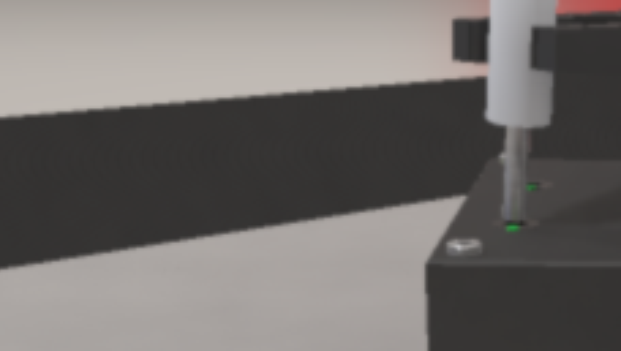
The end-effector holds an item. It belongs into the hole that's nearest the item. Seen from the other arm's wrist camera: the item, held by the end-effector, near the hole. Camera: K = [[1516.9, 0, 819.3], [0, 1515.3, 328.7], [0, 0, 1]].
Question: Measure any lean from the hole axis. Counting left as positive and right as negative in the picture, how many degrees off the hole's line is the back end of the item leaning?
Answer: -3°
